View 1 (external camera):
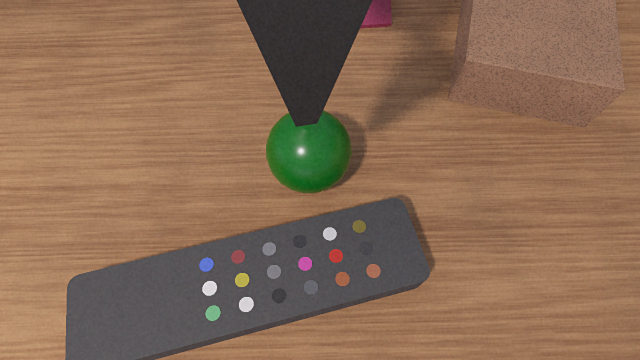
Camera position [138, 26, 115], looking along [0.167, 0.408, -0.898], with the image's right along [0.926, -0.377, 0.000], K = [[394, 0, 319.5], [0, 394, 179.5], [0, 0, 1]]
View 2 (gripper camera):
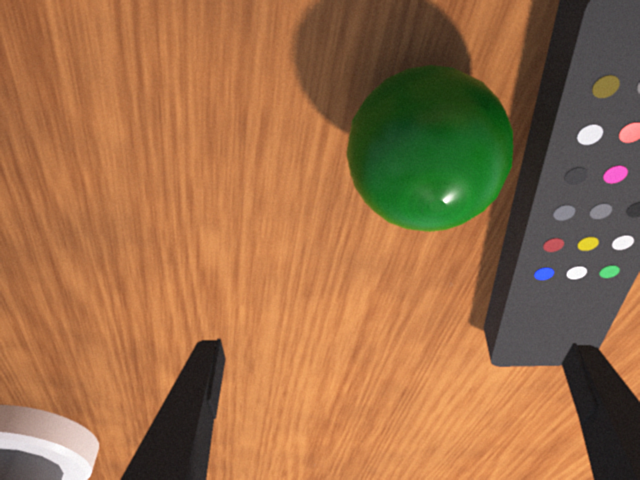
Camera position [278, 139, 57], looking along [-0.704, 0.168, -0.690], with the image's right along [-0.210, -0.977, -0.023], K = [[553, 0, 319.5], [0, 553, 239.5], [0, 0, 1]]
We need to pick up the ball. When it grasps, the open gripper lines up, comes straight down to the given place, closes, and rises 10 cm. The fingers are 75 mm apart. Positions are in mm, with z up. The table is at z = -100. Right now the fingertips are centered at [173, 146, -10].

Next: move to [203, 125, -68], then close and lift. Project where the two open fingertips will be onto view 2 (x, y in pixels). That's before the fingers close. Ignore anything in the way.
[296, 75] and [601, 75]

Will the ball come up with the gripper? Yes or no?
No

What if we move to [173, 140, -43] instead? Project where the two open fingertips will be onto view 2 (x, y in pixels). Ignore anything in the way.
[265, 237] and [557, 239]

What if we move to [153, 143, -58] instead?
[277, 247] and [526, 249]

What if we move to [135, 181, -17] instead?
[158, 408] and [418, 413]

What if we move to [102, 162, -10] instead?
[252, 474] and [491, 479]

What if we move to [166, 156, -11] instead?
[195, 363] and [520, 367]
